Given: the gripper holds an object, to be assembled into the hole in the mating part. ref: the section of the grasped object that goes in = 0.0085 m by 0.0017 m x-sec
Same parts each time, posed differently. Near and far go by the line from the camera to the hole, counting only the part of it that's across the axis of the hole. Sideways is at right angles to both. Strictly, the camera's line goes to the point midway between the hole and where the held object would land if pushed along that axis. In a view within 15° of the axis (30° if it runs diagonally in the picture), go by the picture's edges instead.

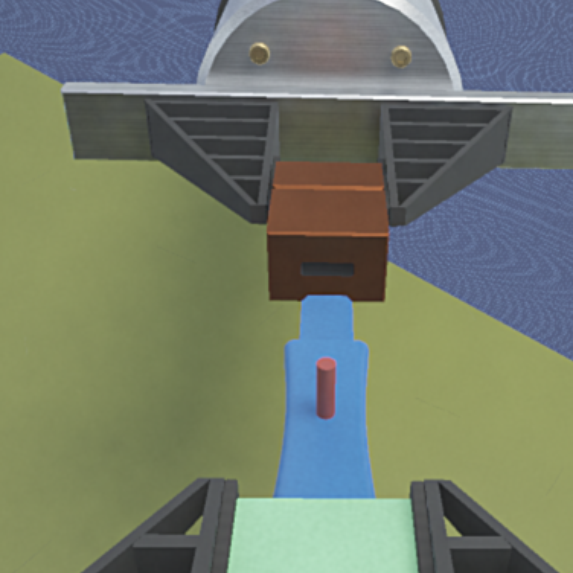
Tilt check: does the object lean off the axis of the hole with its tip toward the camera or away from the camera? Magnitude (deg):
0 degrees

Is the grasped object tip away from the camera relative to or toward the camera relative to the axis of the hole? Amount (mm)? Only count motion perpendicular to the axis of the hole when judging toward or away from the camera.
0.0 mm

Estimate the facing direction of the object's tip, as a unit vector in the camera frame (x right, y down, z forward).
[-0.02, -0.57, 0.82]

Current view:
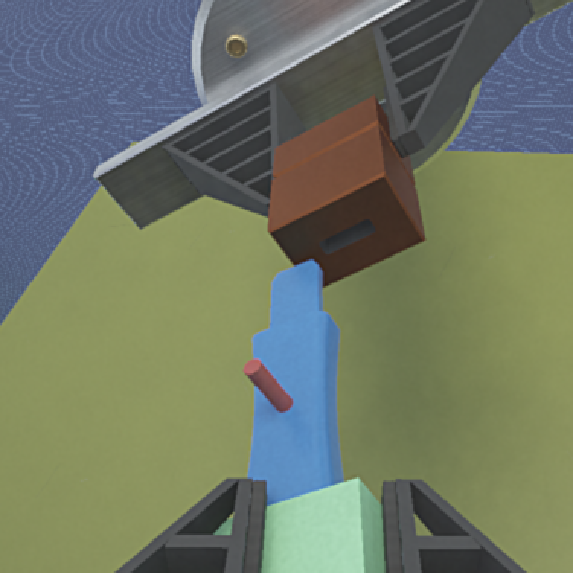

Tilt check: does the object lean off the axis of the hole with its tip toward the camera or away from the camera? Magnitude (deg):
toward, 4 degrees

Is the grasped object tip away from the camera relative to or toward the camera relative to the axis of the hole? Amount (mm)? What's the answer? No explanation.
away, 5.3 mm

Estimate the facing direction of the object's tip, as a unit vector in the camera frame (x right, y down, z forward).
[-0.04, -0.68, 0.74]

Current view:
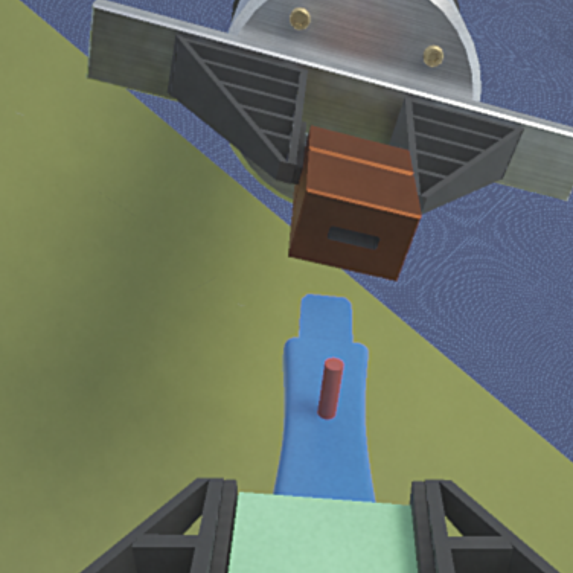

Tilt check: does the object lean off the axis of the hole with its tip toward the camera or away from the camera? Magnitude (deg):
0 degrees

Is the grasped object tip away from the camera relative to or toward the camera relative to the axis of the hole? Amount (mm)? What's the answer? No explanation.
away, 2.9 mm

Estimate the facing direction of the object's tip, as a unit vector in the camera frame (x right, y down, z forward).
[-0.02, -0.57, 0.82]

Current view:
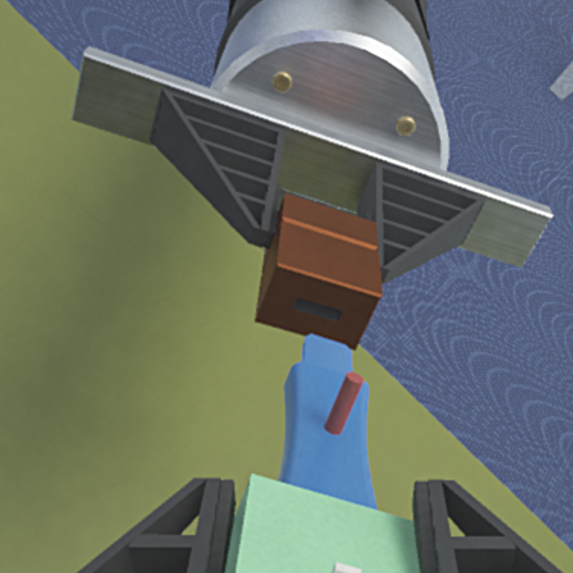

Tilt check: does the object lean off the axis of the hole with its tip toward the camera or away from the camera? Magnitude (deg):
away, 11 degrees

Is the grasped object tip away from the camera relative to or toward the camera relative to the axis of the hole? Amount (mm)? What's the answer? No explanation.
toward, 5.2 mm

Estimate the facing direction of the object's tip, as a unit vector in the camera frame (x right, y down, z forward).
[-0.02, -0.41, 0.91]

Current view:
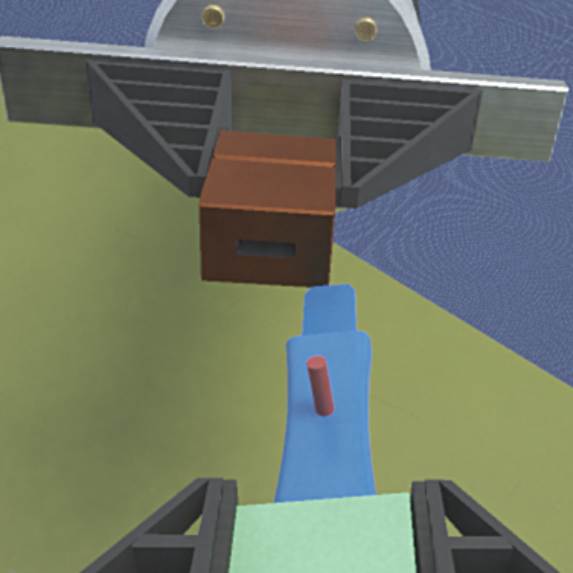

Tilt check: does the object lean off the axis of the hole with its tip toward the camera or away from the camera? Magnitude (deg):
toward, 3 degrees

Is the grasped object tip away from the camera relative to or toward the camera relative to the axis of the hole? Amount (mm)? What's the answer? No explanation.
away, 6.8 mm

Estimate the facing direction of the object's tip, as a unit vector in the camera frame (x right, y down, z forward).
[-0.01, -0.61, 0.79]

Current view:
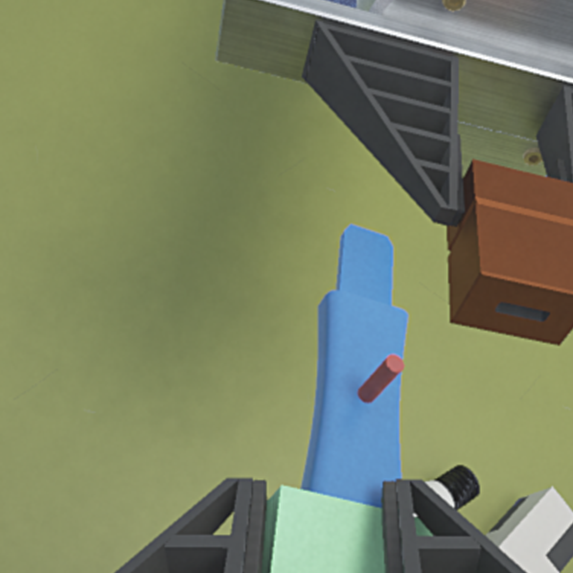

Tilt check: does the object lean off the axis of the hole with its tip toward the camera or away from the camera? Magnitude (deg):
toward, 2 degrees

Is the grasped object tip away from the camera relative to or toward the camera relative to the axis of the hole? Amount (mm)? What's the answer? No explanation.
toward, 21.8 mm

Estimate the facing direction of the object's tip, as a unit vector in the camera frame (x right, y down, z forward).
[0.06, -0.79, 0.61]

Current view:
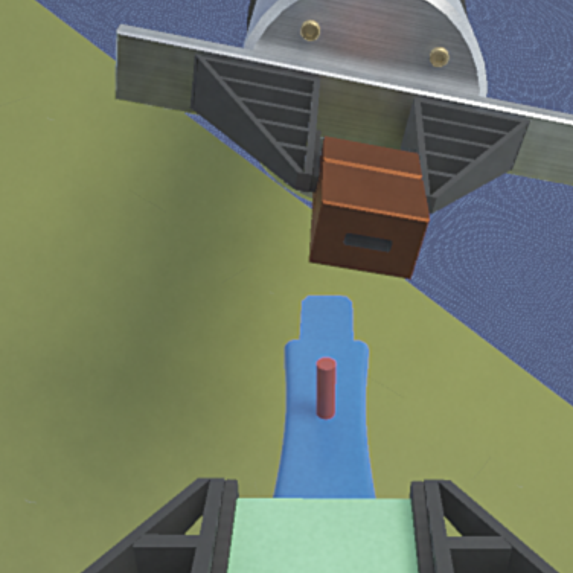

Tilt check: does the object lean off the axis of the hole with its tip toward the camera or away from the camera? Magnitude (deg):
away, 2 degrees

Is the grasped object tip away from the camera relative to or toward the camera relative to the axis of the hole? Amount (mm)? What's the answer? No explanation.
toward, 4.7 mm

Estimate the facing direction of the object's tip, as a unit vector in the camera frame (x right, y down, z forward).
[-0.02, -0.57, 0.82]

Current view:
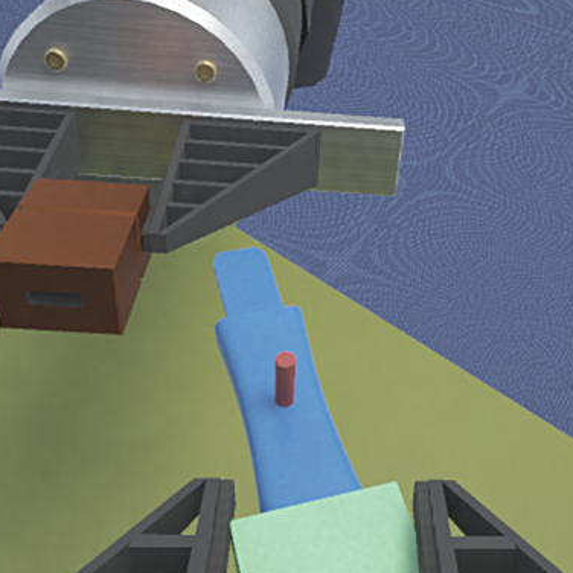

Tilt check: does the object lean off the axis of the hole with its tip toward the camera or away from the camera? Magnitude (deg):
toward, 5 degrees

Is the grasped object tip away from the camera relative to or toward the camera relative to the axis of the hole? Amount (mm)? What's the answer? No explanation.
toward, 23.9 mm

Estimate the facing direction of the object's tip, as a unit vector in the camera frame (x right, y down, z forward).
[-0.29, -0.72, 0.63]
